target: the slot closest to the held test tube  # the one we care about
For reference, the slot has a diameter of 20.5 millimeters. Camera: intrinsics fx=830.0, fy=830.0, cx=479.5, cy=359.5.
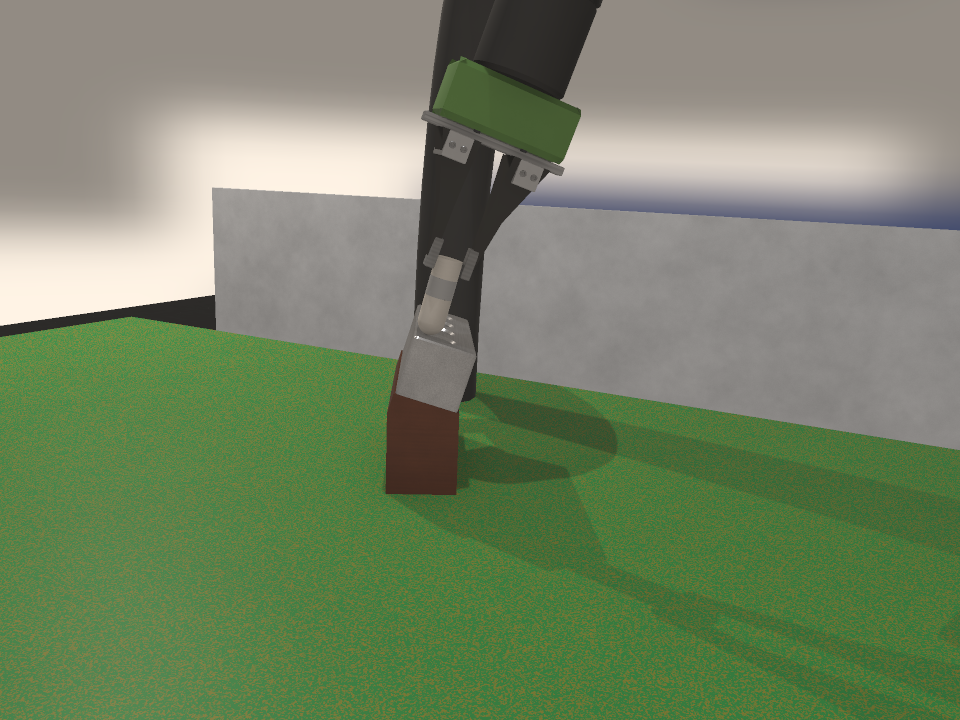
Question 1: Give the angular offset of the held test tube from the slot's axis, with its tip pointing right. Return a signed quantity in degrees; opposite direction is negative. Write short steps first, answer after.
Tip at x=427, y=334
50 mm back along its center line: x=447, y=265
If it were straight, that would be at x=450, y=266
The difference has a component of 2.8 px left
At about 1.45 px/mm, that's 2.8 / 1.45 = 1.9 mm
Its tail end leans asin(1.9 / 50) = 2° that way, so its tip points right
Final answer: +2
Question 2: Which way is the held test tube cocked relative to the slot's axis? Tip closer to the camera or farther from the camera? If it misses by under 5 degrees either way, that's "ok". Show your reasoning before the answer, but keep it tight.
If it were straight, the held test tube would be seen about 80° from end-on
It's seen about 79° from end-on
Its tail end leans 80 - 79 = 1° closer to the camera, so its tip points farther from the camera
Final answer: ok
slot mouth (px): x=440, y=338
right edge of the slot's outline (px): x=453, y=343
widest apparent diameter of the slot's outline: 29 px
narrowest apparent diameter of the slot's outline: 5 px
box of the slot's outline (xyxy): [426, 333, 453, 343]
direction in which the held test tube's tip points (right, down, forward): [-0.29, 0.94, 0.20]
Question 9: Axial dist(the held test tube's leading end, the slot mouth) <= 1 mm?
yes
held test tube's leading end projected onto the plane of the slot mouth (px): x=427, y=334
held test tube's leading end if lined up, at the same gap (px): x=440, y=337
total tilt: 2 degrees
